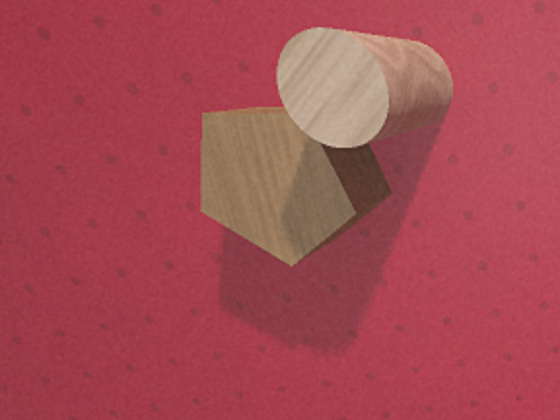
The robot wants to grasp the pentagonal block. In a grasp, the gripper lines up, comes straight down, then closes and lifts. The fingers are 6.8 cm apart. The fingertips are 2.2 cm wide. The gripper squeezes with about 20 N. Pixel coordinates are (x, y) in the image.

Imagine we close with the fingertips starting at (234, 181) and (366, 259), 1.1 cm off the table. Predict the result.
It's held firmly, and lifts cleanly.
